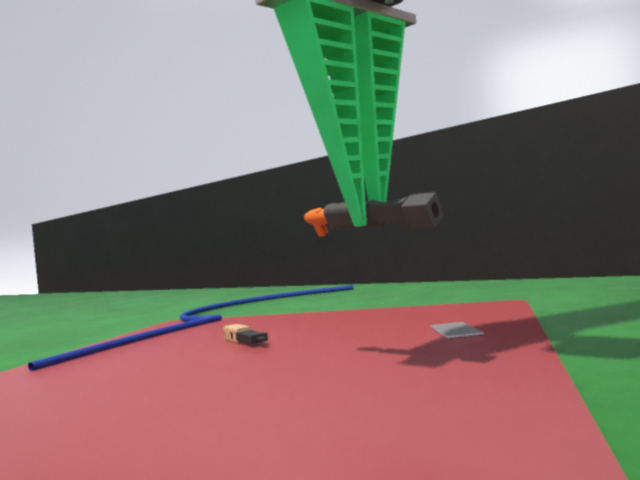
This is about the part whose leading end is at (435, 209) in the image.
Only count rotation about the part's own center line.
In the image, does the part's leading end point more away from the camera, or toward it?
Toward
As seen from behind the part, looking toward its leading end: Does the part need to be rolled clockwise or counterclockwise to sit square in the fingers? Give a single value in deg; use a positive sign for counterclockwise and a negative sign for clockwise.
27
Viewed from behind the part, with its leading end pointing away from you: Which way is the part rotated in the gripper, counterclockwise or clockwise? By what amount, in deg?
Clockwise, 27 deg
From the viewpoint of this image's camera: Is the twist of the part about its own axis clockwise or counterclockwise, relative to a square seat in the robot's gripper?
Counterclockwise
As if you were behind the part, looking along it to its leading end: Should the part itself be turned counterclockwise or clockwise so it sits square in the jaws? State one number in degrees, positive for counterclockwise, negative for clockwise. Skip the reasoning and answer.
27
